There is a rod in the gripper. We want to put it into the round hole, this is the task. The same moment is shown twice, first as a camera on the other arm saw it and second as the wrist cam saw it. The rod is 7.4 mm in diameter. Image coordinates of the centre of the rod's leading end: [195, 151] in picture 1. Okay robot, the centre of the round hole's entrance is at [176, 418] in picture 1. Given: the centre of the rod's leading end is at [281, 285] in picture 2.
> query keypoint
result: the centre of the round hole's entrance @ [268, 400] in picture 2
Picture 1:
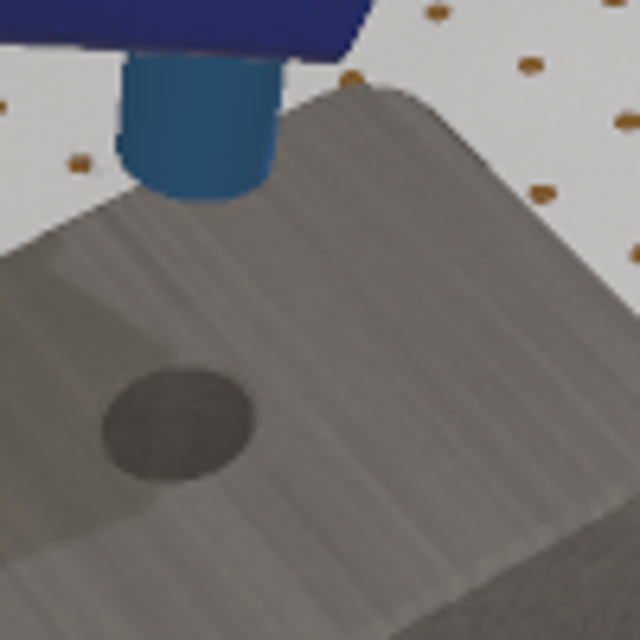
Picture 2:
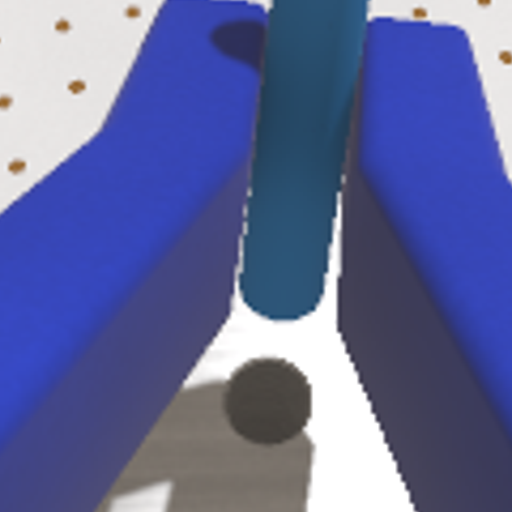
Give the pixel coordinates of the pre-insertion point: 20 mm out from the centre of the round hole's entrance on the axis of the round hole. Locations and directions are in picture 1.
[121, 133]

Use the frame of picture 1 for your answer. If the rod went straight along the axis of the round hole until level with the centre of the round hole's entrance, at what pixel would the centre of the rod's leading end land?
[236, 392]

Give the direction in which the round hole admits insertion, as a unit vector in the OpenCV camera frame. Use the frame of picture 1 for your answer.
[0.07, 0.63, 0.78]

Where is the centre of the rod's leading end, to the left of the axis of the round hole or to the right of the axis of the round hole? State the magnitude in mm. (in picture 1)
Right, 3 mm

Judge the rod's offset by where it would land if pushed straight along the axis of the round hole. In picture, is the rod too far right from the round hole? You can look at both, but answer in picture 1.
Yes

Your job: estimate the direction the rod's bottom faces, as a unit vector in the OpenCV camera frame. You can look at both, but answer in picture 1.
[-0.13, 0.69, 0.71]

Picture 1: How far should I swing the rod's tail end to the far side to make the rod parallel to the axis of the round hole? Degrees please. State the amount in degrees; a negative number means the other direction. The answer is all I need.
-4

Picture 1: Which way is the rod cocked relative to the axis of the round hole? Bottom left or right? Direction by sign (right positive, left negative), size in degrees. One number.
-13

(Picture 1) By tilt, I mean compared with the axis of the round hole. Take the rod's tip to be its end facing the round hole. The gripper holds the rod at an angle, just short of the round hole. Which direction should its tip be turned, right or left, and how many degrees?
Right, 13 degrees

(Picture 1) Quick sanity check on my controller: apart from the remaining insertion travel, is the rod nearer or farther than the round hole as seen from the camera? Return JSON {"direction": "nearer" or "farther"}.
{"direction": "farther"}

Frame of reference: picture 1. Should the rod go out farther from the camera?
No

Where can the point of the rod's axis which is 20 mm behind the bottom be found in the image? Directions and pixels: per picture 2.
[303, 127]

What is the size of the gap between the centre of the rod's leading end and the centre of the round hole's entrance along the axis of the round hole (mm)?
17 mm

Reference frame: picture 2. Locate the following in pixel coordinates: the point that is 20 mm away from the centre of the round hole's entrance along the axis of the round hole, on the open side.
[281, 308]

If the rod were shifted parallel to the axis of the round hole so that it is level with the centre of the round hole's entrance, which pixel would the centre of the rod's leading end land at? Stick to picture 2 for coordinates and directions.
[270, 365]
